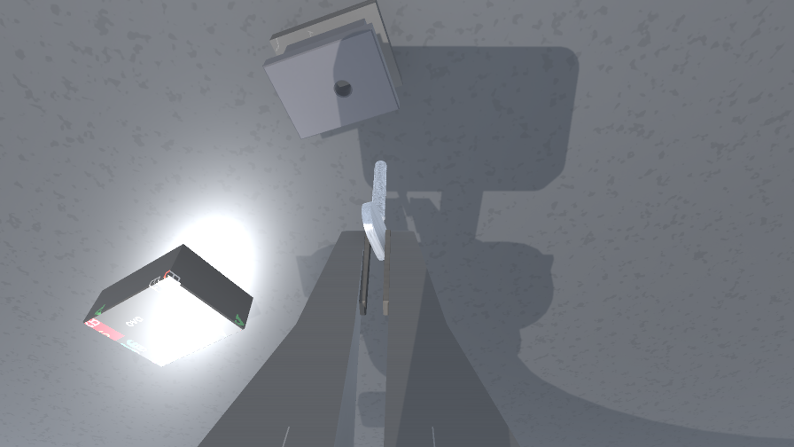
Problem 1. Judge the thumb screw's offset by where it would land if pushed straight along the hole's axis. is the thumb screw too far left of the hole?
no

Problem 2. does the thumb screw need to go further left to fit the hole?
yes

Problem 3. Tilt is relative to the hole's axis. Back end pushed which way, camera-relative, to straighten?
Away from the camera.

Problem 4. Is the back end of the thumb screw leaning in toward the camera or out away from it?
toward

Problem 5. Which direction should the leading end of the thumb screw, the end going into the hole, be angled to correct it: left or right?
left

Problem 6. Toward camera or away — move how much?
22 mm toward the camera.

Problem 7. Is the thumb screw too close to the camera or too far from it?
Too far
